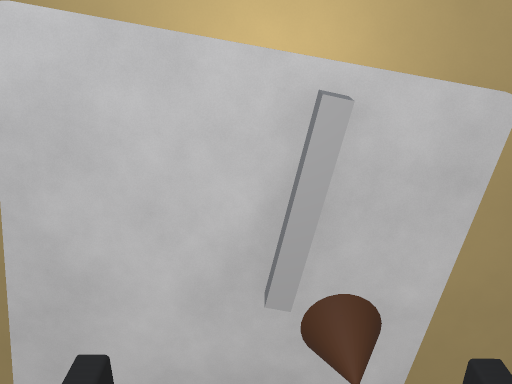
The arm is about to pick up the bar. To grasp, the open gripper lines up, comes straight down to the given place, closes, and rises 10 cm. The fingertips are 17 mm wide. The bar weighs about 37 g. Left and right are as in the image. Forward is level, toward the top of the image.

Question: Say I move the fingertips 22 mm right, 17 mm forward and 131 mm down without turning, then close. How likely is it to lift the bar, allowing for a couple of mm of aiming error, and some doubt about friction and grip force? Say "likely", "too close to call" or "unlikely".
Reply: too close to call
